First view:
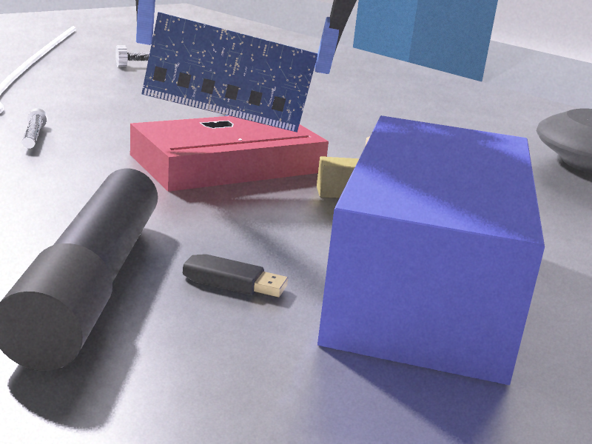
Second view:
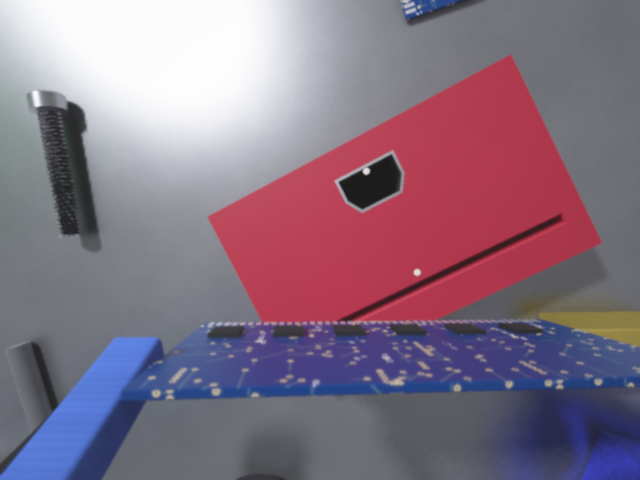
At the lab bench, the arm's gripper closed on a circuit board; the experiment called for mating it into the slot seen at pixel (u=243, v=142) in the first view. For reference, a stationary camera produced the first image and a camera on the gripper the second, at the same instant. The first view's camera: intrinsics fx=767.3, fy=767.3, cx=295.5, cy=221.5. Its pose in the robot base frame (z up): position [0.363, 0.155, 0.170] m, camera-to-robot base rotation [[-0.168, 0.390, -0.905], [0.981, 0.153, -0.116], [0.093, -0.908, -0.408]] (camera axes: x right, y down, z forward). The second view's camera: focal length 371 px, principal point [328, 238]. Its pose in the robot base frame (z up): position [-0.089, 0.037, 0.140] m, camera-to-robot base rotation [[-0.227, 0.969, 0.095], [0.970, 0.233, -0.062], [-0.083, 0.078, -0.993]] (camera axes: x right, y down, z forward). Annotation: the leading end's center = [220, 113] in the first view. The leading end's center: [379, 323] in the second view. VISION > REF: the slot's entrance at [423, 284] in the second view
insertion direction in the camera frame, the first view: [-0.09, 0.91, 0.41]
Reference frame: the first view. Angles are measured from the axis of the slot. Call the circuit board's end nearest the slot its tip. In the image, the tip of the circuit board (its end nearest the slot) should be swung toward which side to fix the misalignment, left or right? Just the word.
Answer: right
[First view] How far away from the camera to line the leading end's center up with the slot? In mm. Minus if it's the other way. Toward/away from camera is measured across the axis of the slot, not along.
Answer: 7
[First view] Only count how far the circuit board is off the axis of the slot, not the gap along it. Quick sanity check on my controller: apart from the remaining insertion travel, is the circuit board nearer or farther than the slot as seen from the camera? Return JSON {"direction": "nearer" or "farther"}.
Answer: {"direction": "nearer"}
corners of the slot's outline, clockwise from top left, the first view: [172, 148], [306, 135], [308, 137], [174, 149]
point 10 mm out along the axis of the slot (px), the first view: [244, 126]
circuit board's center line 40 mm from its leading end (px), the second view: [433, 371]
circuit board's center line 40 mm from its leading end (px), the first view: [236, 45]
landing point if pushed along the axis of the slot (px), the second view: [376, 305]
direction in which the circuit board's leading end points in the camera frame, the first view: [-0.25, 0.92, 0.29]
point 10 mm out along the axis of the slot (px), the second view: [429, 291]
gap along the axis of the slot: 19 mm
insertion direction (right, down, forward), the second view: [0.08, -0.08, 0.99]
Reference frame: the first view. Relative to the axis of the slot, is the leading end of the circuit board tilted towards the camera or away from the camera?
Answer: towards
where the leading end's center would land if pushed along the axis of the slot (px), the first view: [218, 144]
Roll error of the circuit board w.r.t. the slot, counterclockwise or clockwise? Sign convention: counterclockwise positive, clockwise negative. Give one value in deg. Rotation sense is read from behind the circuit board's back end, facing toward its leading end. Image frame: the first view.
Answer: -27
